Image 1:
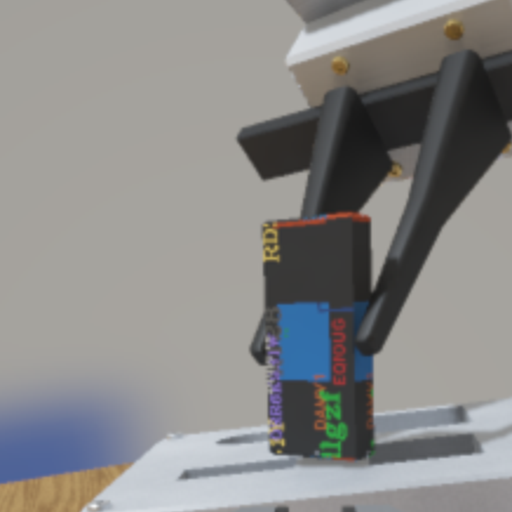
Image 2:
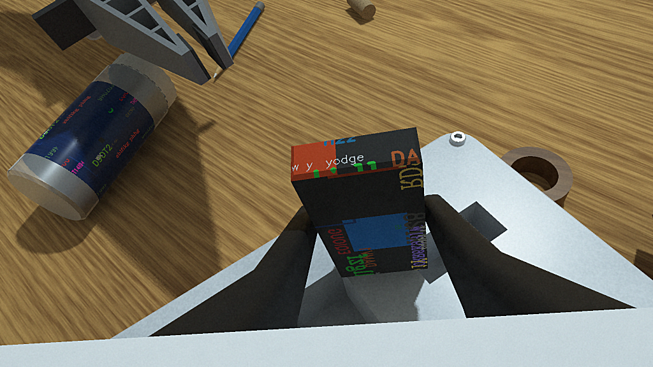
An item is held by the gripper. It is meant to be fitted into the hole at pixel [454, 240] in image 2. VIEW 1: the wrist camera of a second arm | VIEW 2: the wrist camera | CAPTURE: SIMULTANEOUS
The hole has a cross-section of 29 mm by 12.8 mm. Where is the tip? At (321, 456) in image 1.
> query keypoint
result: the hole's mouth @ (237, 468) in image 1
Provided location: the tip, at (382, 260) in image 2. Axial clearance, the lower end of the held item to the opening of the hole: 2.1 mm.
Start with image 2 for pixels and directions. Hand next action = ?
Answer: Swing the item's back end 3° to the right and 5° away from the viewer, pivoting on its tip. Twist it 31° anticlockwise, as seen from its back end. Shift the item 20 mm to the right and 9 mm away from the viewer. Then guide it straight in.
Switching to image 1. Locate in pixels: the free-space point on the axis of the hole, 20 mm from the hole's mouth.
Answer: (226, 387)
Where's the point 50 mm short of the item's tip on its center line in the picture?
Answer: (315, 237)
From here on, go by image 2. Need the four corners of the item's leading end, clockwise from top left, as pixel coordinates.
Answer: (343, 254), (421, 245), (424, 267), (344, 275)
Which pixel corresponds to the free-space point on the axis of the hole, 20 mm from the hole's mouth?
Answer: (460, 202)
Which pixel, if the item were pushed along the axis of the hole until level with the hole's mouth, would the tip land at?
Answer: (383, 263)
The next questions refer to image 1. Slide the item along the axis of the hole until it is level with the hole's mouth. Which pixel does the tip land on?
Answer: (322, 464)
